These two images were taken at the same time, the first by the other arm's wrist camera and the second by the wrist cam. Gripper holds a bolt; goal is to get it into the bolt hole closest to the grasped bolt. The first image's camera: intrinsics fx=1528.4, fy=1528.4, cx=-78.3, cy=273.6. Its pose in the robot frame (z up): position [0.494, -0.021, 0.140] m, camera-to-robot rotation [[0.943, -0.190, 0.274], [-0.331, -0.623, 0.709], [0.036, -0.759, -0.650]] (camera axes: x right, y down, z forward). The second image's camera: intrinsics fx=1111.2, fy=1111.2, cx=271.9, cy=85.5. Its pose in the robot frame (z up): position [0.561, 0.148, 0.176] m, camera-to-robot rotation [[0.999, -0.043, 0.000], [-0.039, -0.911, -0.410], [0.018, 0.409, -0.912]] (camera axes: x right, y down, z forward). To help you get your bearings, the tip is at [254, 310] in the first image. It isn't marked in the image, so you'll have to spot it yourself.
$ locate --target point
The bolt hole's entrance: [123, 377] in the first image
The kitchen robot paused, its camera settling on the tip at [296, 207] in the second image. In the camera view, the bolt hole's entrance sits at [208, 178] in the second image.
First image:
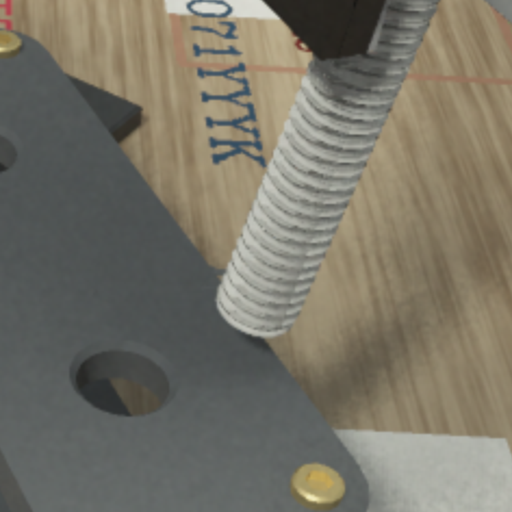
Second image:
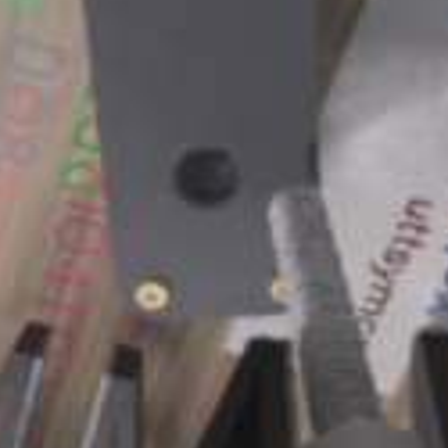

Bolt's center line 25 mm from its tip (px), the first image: [343, 102]
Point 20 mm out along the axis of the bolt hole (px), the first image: [151, 215]
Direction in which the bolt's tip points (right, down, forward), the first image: [-0.15, 0.72, 0.67]
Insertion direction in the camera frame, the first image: [-0.04, 0.76, 0.65]
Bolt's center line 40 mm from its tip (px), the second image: [347, 422]
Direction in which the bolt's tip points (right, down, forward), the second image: [-0.12, -0.47, 0.87]
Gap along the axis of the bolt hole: 6.7 mm
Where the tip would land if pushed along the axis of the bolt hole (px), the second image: [294, 183]
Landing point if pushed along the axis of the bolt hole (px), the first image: [242, 360]
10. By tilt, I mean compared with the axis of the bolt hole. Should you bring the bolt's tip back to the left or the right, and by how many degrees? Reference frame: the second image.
The right, 5.8°
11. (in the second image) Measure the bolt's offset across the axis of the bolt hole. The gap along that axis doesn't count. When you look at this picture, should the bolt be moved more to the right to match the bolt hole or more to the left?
left
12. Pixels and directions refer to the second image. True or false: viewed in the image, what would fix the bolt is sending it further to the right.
False
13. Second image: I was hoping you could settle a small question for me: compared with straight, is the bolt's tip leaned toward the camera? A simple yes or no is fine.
Yes
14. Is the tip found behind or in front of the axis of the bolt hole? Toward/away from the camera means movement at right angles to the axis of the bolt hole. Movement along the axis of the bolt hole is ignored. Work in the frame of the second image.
Behind
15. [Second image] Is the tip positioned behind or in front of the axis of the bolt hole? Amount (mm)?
Behind, 0.9 mm
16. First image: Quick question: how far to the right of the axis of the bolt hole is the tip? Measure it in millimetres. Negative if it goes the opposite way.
10.9
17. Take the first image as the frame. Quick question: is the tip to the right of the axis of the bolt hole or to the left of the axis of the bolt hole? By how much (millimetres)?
Right, 10.9 mm
